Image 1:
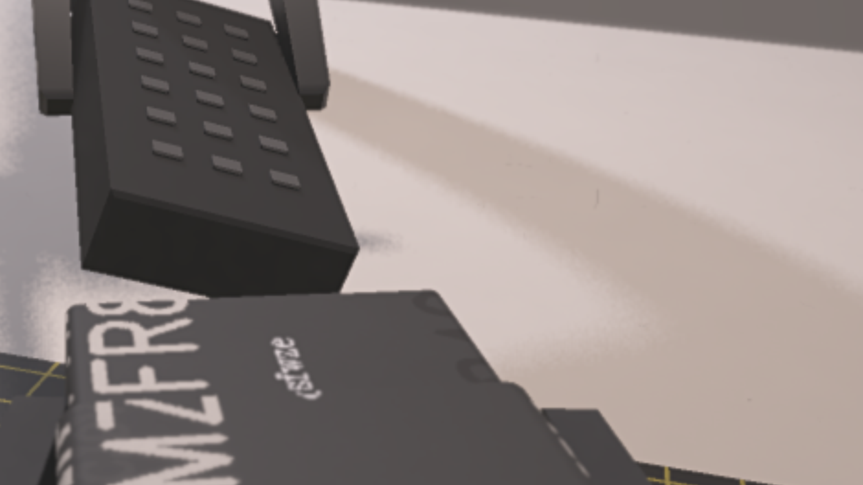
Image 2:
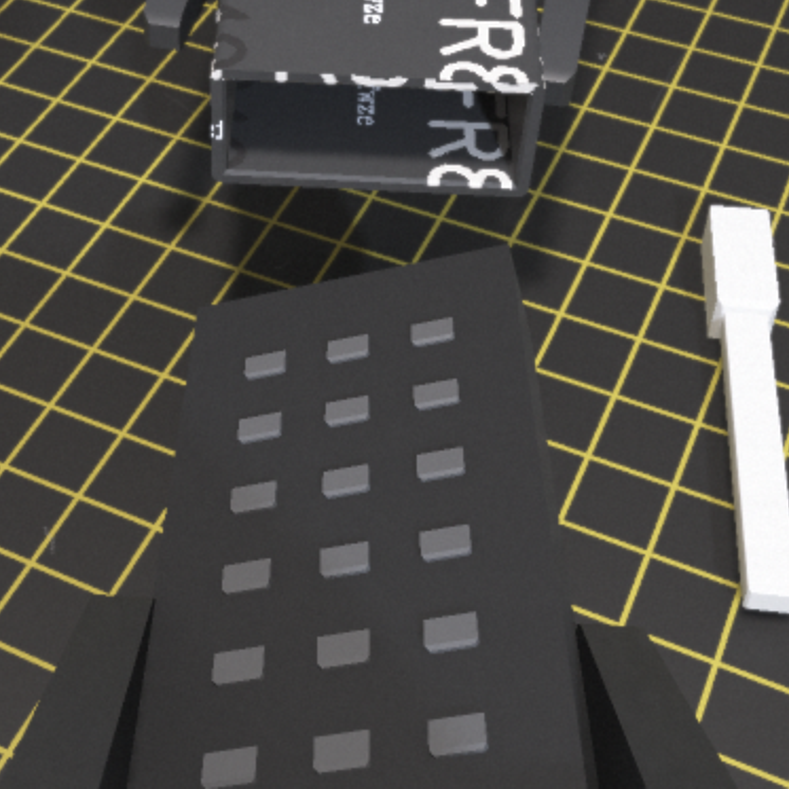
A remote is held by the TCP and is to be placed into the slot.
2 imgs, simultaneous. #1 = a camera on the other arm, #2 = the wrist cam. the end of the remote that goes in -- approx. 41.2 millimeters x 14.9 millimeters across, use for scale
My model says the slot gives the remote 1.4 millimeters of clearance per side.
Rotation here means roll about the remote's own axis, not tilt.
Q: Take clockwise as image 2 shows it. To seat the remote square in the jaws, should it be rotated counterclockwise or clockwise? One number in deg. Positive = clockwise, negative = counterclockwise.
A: 17
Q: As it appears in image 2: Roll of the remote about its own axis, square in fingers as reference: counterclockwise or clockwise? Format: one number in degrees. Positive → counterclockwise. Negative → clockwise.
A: 17
